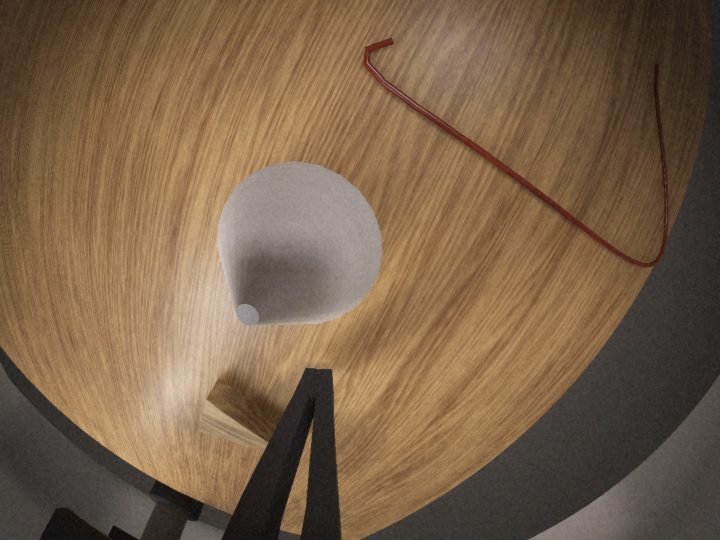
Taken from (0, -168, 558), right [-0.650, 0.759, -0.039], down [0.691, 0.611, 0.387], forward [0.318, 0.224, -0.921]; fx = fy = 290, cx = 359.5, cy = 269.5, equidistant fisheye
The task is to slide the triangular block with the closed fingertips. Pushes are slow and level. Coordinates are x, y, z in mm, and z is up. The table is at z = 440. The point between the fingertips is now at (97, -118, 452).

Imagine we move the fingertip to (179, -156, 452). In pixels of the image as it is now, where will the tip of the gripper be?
(203, 406)

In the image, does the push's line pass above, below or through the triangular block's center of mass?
Above it

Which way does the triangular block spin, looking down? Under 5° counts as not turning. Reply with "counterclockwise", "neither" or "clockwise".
counterclockwise

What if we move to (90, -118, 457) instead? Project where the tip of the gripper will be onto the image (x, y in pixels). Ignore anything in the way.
(326, 381)
